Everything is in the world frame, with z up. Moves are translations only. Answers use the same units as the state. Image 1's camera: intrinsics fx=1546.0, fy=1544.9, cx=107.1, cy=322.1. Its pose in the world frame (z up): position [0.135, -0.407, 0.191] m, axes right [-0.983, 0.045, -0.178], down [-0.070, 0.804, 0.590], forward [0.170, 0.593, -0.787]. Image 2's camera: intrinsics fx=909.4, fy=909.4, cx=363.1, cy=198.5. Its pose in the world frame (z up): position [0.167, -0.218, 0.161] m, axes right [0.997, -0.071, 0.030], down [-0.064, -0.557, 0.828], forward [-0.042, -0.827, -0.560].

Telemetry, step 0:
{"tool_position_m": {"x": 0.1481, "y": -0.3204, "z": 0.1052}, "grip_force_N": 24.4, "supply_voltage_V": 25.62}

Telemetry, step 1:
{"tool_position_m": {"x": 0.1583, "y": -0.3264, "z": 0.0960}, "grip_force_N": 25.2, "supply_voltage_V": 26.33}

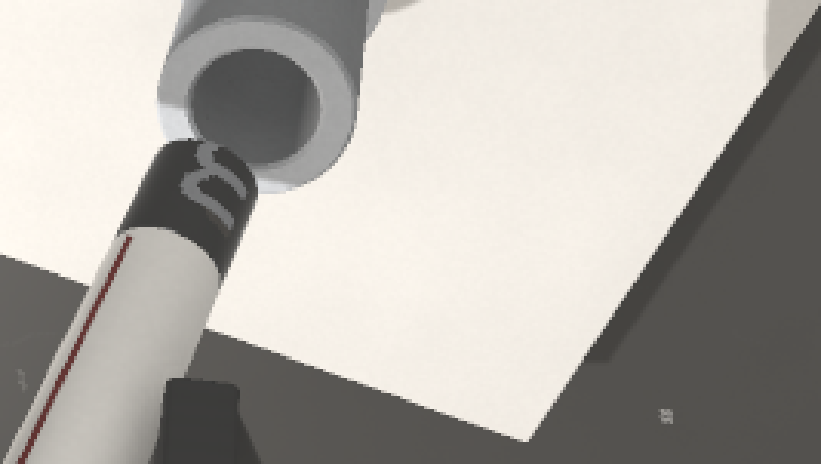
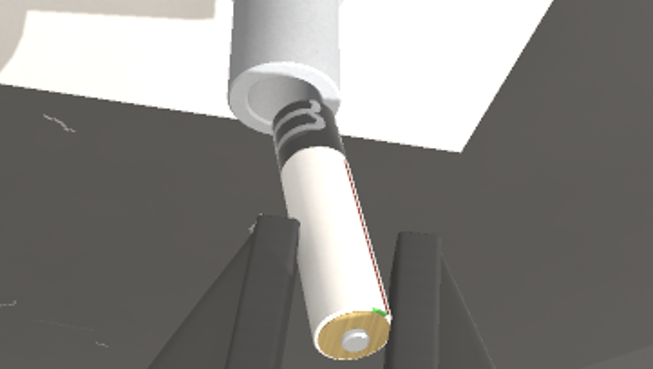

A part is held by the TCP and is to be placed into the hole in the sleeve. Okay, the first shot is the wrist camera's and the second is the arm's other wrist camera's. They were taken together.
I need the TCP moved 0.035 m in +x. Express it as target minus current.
{"x": 0.0350, "y": 0.0000, "z": 0.0000}
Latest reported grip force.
25.2 N
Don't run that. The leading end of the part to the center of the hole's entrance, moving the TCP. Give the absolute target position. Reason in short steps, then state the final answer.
Now at {"x": 0.1583, "y": -0.3264, "z": 0.0960}
Move by {"x": -0.0038, "y": -0.0033, "z": -0.0078}
x: 0.1583 - 0.0038 = 0.1545
y: -0.3264 - 0.0033 = -0.3297
z: 0.0960 - 0.0078 = 0.0882
Answer: {"x": 0.1545, "y": -0.3297, "z": 0.0882}
